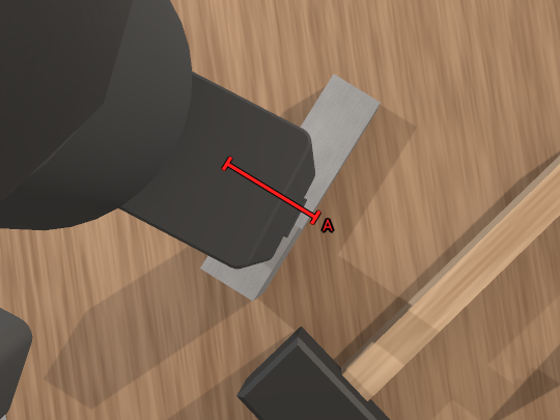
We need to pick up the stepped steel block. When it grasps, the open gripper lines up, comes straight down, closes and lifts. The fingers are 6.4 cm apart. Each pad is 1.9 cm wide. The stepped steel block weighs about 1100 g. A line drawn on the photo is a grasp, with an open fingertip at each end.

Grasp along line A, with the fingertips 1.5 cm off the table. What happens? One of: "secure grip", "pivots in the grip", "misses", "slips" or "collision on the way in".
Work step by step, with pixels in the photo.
Open fingertips: [227, 163] and [315, 217]
Way in: clear.
The fingers overlap it by 0.2 cm from their tips.
Width at the pads: 3.3 cm
Once gripped, the pads press on it head-on.
Weight: about 1100 g
Center of mass: [280, 210], 0.8 cm horizontally from the middle of where it's gripped
The pads can hold that.
Answer: secure grip
